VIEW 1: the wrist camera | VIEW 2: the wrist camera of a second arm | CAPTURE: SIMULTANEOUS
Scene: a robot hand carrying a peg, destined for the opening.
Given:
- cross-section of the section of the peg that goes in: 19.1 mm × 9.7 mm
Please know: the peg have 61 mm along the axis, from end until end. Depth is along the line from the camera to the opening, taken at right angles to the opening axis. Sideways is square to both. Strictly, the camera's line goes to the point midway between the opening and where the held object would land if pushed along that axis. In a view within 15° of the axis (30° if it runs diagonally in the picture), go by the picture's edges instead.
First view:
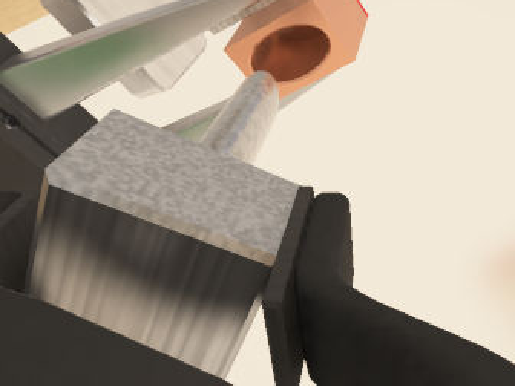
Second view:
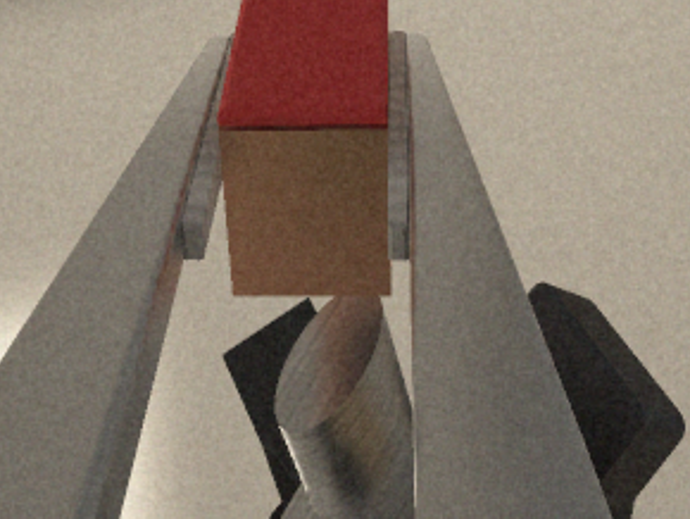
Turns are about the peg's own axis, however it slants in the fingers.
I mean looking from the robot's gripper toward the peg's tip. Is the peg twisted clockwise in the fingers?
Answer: Yes
